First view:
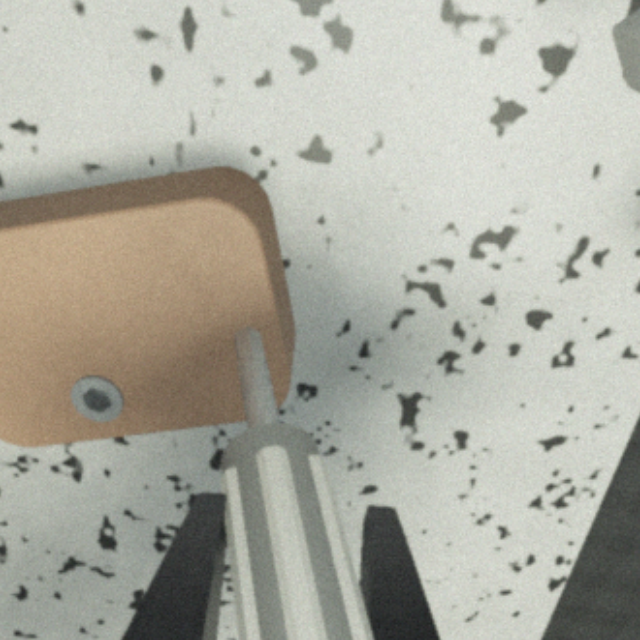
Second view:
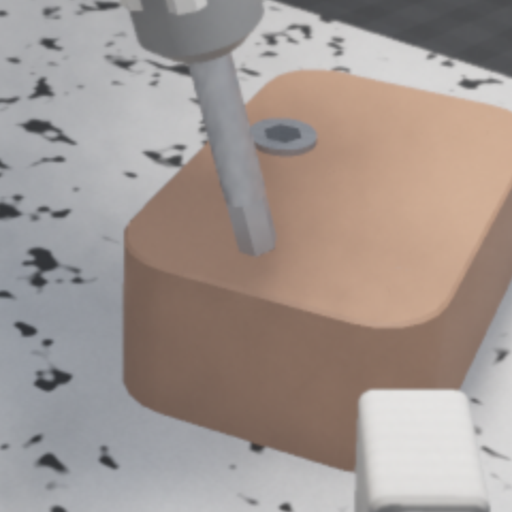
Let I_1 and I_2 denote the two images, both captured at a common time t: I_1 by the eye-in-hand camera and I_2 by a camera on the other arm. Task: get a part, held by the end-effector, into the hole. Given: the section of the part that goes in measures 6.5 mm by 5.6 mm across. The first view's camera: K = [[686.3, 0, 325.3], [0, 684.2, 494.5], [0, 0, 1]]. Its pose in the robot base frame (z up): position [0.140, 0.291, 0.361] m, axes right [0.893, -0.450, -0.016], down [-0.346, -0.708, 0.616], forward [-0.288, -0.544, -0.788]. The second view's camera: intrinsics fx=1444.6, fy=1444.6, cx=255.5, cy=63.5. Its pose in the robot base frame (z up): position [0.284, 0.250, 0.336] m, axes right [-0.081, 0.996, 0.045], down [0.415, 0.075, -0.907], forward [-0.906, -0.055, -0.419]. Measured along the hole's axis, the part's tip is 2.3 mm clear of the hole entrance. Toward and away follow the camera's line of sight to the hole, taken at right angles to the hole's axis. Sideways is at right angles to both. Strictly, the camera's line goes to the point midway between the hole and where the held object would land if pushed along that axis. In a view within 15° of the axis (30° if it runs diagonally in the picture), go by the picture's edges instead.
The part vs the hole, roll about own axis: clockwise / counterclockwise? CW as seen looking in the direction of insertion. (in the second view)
clockwise
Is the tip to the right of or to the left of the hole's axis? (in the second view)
left
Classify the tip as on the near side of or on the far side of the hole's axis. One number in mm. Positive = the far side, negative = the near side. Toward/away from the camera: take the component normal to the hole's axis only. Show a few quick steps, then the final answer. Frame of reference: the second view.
The second view: tip at (258, 245), hole at (282, 133)
The first view: tip at (247, 337), hole at (96, 400)
Let g be the gap along the axis, d the offset away from the second view's camera, and s the offset to the right in the second view
s ≈ -3.0 mm
In the second view it looks -17.6 mm out along the axis: 0.89 g + 0.46 d = -17.6
In the first view it looks 21.6 mm across the axis (right is positive): -0.44 d - 0.9 s = 21.6
Solving: g = 2.4 mm, d = -43.0 mm
=> -43.0
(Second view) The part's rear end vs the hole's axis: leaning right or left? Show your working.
Tip at (258, 245)
30 mm back along its center line: (216, 83)
If it were straight, that would be at (267, 71)
The difference has a component of 50.6 px left
At about 6.84 px/mm, that's 50.6 / 6.84 = 7.4 mm
Its rear end leans asin(7.4 / 30) = 14° that way, so its tip points right
=> left
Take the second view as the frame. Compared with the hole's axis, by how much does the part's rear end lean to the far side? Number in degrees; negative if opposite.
-5
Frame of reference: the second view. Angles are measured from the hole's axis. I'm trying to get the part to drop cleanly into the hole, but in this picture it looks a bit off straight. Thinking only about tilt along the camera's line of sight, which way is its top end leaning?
Toward the camera
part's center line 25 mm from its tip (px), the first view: (260, 408)
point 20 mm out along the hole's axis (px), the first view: (72, 445)
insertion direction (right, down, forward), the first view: [0.02, -0.62, 0.79]
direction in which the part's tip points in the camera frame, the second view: [0.21, 0.85, 0.48]
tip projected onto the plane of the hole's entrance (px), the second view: (257, 258)
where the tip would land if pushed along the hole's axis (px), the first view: (248, 332)
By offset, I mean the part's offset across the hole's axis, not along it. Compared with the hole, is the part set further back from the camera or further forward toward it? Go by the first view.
Further forward
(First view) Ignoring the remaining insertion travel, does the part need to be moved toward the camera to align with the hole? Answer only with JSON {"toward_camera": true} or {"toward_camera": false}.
{"toward_camera": false}
